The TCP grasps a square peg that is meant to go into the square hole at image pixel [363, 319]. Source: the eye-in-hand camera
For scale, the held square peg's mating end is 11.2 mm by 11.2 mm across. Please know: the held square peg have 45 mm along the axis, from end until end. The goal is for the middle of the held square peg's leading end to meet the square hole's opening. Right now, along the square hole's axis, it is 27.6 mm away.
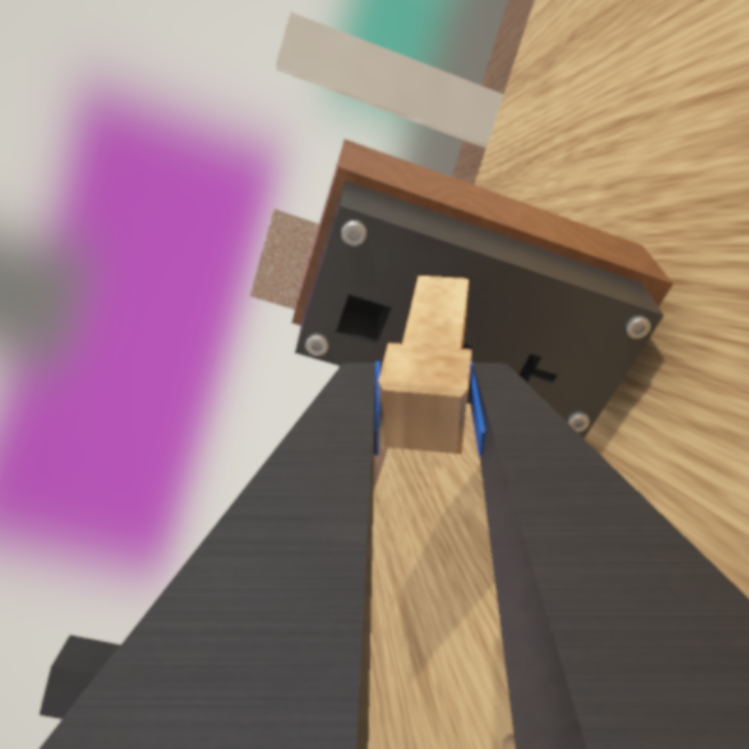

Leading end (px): (442, 299)
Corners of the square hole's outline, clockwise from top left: (348, 293), (392, 307), (377, 344), (335, 332)
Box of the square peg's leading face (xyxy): [417, 276, 468, 321]
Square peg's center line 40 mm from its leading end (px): (423, 406)
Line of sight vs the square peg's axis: 30°
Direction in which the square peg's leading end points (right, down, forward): [0.15, -0.62, 0.77]
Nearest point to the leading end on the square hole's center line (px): (359, 372)
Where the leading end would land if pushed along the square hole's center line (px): (435, 252)

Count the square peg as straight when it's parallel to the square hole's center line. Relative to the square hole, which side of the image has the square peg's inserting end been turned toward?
Right

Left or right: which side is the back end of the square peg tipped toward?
Left

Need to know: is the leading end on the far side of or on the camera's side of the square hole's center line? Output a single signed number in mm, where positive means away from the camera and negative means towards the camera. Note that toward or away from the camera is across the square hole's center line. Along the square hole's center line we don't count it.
-20

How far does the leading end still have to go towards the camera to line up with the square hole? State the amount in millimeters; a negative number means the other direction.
-20

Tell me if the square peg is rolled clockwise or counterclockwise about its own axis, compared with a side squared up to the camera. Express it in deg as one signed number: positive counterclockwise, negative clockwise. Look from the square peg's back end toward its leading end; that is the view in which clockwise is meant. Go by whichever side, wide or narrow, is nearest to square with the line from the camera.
+6

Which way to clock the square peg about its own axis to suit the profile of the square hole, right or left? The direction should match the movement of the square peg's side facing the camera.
Right

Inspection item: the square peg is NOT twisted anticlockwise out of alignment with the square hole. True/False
False

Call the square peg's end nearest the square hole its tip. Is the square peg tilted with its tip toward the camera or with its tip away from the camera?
It's tilted 4° with its tip toward the camera.

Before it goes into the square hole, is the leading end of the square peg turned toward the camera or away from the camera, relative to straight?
toward
